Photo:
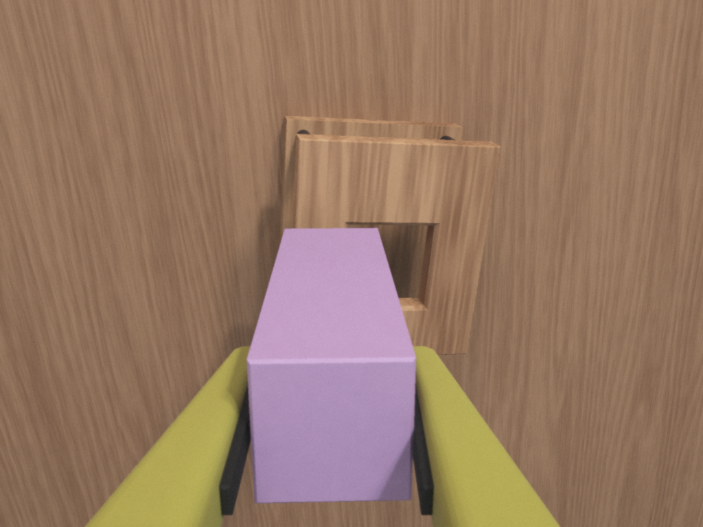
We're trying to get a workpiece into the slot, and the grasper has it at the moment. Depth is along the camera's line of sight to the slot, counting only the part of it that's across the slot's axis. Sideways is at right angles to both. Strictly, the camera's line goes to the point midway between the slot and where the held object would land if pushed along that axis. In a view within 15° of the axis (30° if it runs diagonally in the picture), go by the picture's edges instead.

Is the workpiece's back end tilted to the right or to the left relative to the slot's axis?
Left
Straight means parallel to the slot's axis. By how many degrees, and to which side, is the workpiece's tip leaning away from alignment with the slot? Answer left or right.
6 degrees, right
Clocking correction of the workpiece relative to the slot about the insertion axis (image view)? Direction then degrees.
CW 4 deg
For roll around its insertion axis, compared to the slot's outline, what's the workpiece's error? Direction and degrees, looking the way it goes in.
Counterclockwise 4°
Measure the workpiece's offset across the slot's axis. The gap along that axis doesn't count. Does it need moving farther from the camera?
Yes.
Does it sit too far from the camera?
No.
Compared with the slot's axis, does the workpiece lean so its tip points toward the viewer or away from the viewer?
Away
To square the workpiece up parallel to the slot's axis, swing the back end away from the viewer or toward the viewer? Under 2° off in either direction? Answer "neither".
Away
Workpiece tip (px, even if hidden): (331, 271)
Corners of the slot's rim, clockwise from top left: (348, 225), (435, 226), (425, 307), (341, 308)
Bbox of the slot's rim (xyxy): [341, 225, 435, 308]
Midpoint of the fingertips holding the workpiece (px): (334, 355)
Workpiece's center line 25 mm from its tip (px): (331, 303)
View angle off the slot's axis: 27°
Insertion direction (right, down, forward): [-0.20, -0.37, 0.91]
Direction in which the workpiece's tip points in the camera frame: [-0.03, -0.29, 0.96]
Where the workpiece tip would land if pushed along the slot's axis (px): (322, 252)
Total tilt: 11°
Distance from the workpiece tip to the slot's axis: 21.2 mm
